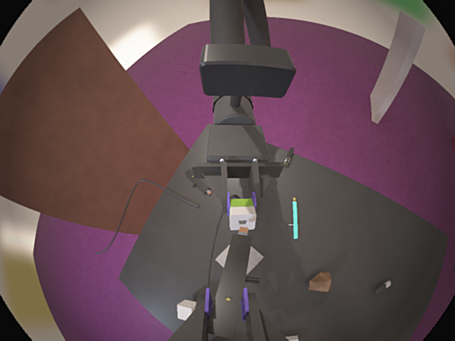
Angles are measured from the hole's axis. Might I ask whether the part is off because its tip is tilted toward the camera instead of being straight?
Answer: Yes

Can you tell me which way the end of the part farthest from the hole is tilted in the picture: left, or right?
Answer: Left

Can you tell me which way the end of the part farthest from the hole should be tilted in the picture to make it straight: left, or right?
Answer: Right

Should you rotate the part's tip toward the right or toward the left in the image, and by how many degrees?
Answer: Toward the left, 14°
